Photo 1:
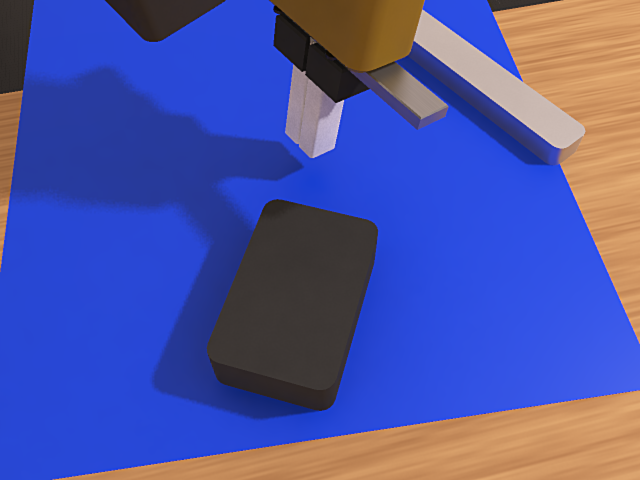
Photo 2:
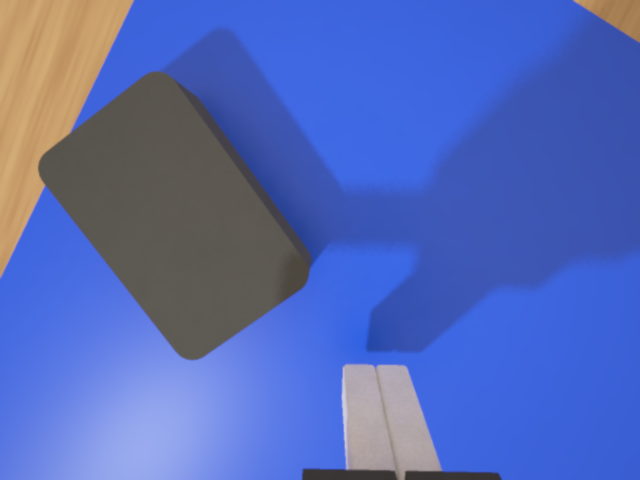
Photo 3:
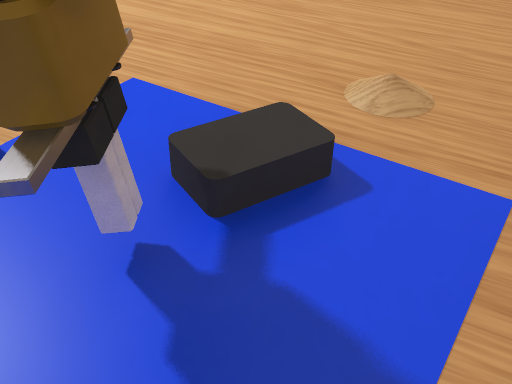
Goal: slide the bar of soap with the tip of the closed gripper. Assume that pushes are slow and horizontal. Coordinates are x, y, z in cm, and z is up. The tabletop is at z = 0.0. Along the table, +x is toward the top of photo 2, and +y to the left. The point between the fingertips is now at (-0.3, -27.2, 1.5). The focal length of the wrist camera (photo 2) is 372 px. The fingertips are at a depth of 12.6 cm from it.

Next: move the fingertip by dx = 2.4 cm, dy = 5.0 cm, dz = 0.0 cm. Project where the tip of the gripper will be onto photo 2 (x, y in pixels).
(224, 313)

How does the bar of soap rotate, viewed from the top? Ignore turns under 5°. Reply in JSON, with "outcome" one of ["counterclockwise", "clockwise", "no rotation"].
{"outcome": "clockwise"}
